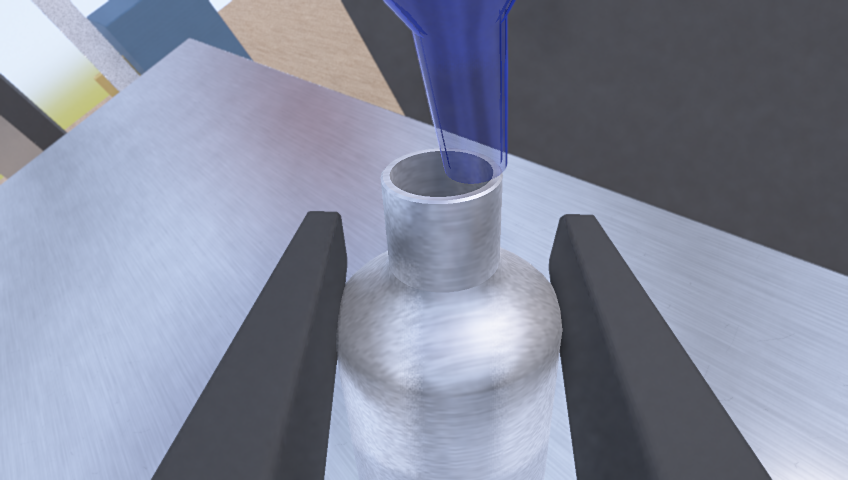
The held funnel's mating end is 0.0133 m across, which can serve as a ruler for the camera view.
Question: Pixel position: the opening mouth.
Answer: (441, 172)

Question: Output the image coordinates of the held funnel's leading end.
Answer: (475, 164)

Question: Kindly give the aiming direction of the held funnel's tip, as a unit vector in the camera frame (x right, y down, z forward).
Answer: [0.16, 0.72, 0.67]

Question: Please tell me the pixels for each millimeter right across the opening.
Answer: 5.7

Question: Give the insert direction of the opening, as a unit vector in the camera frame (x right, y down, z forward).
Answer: [0.05, 0.84, 0.55]

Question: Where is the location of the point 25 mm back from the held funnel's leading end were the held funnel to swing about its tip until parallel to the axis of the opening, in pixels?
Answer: (476, 5)

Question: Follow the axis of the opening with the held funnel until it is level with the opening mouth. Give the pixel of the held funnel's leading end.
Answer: (475, 176)

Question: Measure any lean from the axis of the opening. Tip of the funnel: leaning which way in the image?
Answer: Right

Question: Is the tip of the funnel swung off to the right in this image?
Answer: Yes.

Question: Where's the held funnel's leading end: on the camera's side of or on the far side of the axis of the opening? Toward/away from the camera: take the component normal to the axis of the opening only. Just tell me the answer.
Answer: camera's side

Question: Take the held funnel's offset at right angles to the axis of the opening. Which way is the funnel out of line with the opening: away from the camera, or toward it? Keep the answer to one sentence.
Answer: It is out of line toward the camera.

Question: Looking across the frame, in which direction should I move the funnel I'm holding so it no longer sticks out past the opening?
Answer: To the left.

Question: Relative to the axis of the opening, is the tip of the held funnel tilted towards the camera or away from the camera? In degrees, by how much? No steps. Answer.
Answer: away, 10.0°
